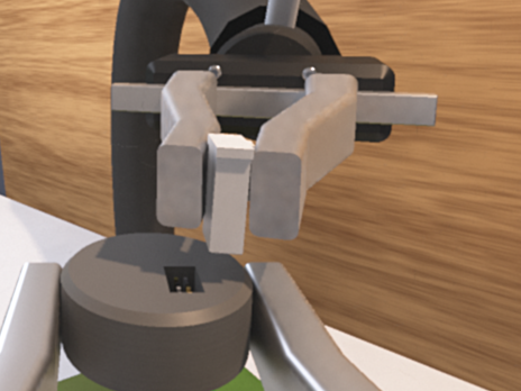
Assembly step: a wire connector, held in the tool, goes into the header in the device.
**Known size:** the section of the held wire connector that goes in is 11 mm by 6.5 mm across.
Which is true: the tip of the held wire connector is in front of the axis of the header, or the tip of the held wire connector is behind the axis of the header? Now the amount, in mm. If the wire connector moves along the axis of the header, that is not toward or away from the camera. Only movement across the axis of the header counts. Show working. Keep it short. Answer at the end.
Tip at (221, 243), header at (183, 278)
Gap along the axis ≈ 6.8 mm
Pushed straight in, it lands at (220, 274)
Its miss has a component of 7.7 px away from the viewer
Scale that way ≈ 2.23 px/mm
Offset = 7.7 / 2.23 = 3.5 mm
Answer: 3.5 mm behind
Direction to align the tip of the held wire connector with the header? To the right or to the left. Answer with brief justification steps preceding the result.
Tip at (221, 243), header at (183, 278)
Gap along the axis ≈ 6.8 mm
Pushed straight in, it lands at (220, 274)
Its miss has a component of 37.1 px to the right
Scale that way ≈ 4.92 px/mm
Offset = 37.1 / 4.92 = 7.5 mm
Answer: left
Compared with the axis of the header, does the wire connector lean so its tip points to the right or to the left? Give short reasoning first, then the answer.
Tip at (221, 243)
20 mm back along its center line: (229, 149)
If it were straight, that would be at (224, 149)
The difference has a component of 4.4 px to the right
At about 5.09 px/mm, that's 4.4 / 5.09 = 0.9 mm
Its rear end leans asin(0.9 / 20) = 3° that way, so its tip points to the left
Answer: left
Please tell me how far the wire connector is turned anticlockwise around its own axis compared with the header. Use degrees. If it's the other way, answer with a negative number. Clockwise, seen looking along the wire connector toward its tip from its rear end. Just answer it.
-3
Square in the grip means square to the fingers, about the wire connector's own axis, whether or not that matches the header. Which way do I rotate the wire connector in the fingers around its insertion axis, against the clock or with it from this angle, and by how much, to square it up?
With the clock, 16°
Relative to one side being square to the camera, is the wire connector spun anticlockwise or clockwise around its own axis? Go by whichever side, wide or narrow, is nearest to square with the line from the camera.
anticlockwise
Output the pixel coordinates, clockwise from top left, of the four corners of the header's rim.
(163, 266), (195, 266), (205, 292), (169, 292)
